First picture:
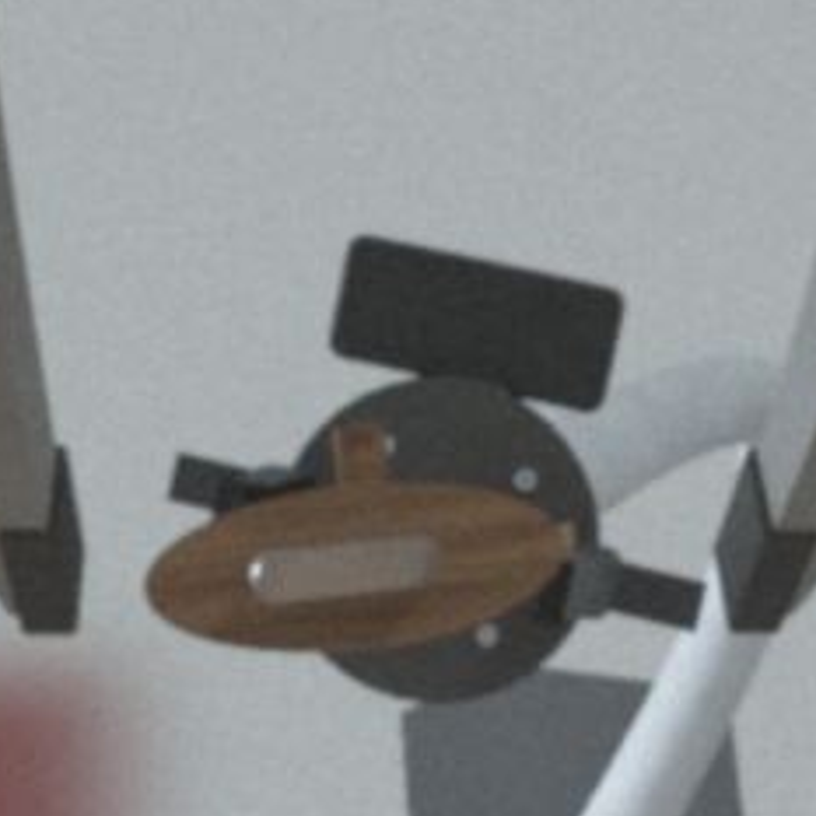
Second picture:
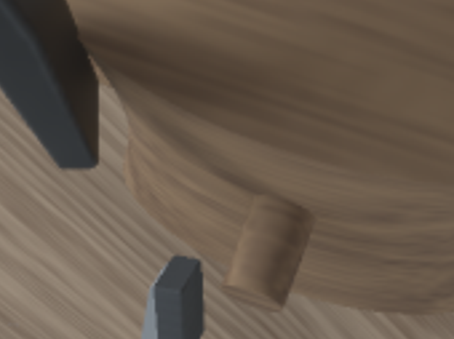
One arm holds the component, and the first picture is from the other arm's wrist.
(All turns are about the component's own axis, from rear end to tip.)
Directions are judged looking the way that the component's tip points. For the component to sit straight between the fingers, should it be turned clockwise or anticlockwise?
Anticlockwise

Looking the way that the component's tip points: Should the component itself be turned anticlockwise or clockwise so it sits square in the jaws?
Anticlockwise

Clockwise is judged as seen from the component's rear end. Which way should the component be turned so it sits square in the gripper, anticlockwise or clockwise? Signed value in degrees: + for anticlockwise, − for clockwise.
20
